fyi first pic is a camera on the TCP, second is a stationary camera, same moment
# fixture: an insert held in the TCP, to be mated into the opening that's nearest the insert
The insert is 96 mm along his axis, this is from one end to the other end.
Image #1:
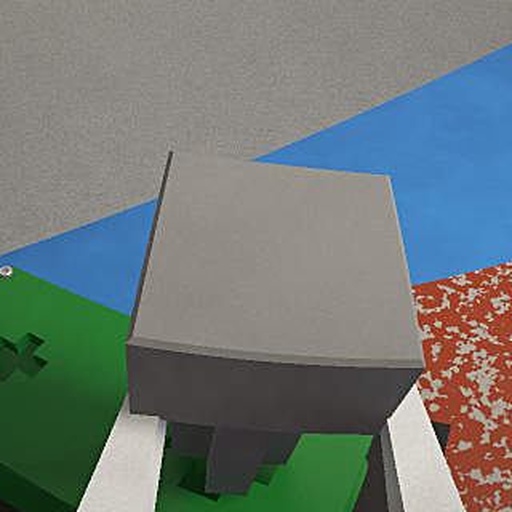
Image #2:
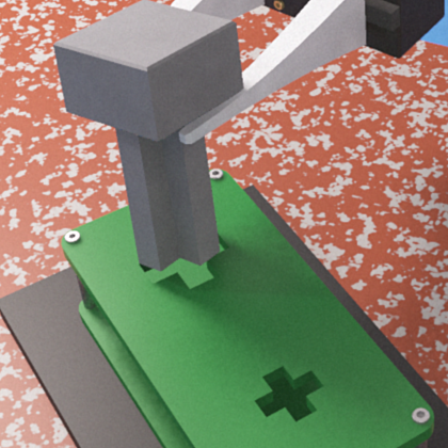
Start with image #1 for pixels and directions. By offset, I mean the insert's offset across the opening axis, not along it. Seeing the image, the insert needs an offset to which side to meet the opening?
The left
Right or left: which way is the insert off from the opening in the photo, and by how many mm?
Right, 1.9 mm
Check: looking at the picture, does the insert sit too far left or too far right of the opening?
Too far right
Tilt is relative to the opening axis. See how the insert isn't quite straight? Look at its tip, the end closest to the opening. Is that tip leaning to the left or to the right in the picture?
Left
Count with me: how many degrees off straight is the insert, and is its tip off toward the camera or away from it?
10.3 degrees, away from the camera.
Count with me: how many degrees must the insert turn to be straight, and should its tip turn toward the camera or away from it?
10.3 degrees, toward the camera.
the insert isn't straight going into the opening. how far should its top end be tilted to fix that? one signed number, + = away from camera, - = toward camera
+10.3°
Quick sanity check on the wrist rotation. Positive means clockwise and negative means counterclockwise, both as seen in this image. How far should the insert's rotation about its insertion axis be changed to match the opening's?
22.0°
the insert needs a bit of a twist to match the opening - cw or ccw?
cw
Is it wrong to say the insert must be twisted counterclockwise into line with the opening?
Yes
